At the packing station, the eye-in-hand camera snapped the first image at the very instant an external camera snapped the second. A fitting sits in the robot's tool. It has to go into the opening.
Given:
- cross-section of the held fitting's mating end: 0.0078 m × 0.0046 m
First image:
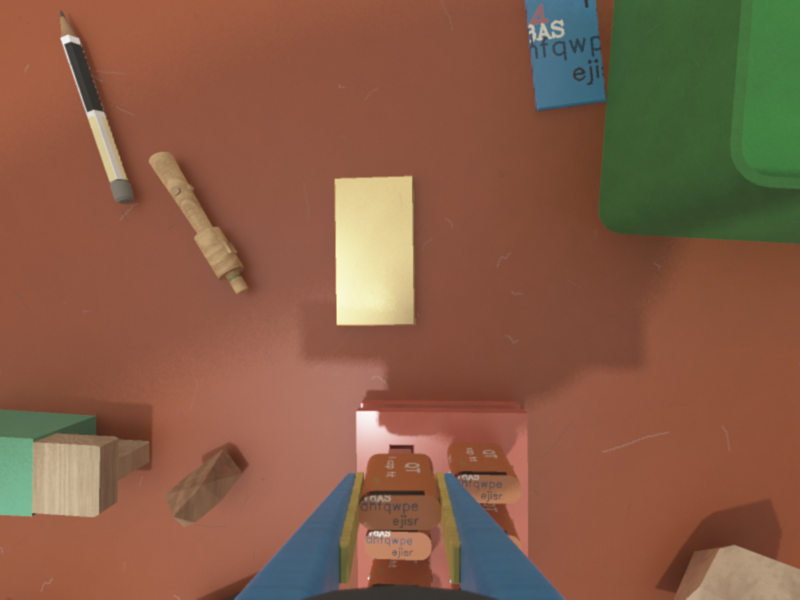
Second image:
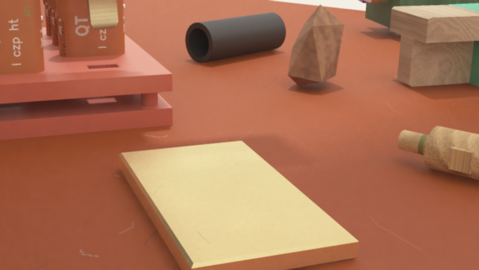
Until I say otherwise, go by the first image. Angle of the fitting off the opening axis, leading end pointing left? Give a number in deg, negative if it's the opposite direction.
+3.3
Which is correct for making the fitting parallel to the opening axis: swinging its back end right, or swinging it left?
left
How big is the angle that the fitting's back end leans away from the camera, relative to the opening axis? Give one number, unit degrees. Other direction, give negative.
-1.1
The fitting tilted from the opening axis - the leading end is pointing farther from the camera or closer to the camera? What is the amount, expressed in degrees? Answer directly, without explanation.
farther, 1.1°
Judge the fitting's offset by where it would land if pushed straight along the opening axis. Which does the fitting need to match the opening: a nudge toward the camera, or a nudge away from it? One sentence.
It needs a nudge away from the camera.
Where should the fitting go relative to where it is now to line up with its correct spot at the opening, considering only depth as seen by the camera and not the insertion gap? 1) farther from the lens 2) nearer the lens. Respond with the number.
1
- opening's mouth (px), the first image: [401, 452]
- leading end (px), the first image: [399, 453]
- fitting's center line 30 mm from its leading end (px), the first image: [399, 501]
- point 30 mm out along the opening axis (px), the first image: [396, 495]
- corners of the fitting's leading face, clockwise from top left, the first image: [391, 448], [408, 448], [408, 458], [391, 458]
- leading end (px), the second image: [104, 28]
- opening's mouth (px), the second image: [102, 65]
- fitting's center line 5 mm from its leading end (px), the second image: [102, 10]
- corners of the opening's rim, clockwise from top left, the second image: [86, 64], [115, 63], [119, 67], [89, 68]
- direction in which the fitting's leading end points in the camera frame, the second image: [0.03, 0.94, 0.34]
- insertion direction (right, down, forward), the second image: [-0.02, 0.95, 0.31]
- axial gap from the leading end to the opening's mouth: 0.0121 m
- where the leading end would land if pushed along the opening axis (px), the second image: [105, 69]
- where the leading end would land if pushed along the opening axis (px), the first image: [401, 440]
